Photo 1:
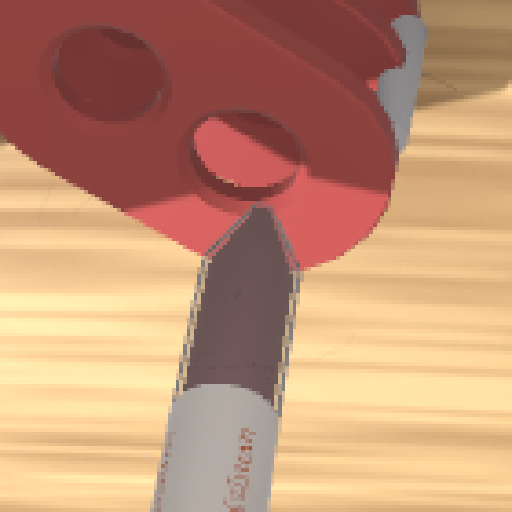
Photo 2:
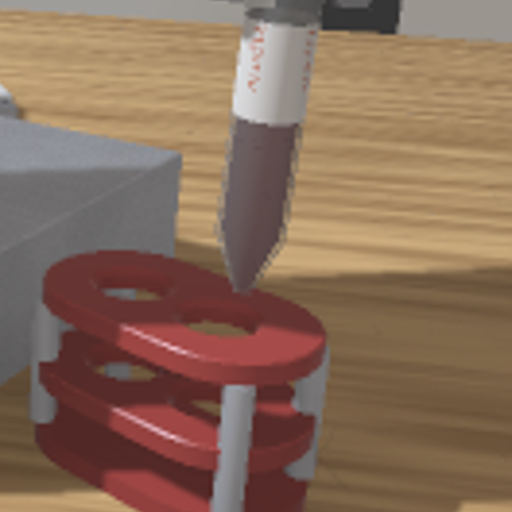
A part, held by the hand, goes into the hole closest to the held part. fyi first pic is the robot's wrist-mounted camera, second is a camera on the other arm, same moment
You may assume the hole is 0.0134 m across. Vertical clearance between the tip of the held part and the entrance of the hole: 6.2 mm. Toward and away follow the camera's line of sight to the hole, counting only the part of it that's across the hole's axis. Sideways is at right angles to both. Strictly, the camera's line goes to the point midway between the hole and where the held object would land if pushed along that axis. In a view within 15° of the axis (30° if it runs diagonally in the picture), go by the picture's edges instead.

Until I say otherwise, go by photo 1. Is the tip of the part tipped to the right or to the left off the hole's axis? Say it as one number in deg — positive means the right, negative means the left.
-3
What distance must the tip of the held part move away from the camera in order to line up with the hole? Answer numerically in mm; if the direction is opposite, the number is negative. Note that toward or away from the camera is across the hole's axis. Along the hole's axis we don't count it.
-1.2
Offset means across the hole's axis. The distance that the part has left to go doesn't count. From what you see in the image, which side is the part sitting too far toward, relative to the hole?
The right
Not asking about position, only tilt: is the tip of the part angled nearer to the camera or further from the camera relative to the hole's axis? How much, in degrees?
3° nearer
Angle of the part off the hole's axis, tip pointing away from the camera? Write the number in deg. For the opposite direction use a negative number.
-3
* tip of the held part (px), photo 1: [262, 211]
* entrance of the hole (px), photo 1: [242, 163]
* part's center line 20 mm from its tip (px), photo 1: [239, 335]
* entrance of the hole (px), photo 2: [218, 316]
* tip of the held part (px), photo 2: [241, 290]
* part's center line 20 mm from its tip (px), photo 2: [257, 181]
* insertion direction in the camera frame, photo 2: [-0.03, 0.96, 0.29]
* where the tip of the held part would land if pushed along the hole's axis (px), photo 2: [238, 324]
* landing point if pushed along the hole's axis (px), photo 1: [271, 178]
